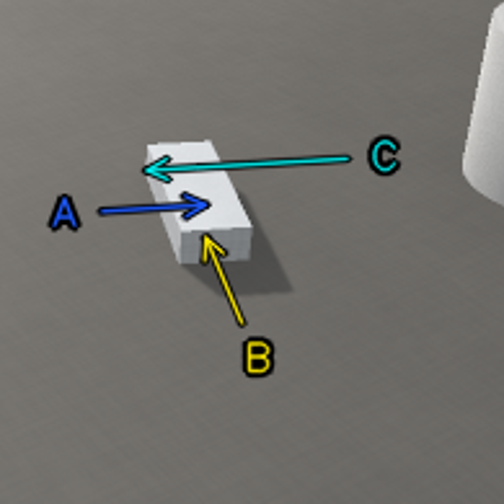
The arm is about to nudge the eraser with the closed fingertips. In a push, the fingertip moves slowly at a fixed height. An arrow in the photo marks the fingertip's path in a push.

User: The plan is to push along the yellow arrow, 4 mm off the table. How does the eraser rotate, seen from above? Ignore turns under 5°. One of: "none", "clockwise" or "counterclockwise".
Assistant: none
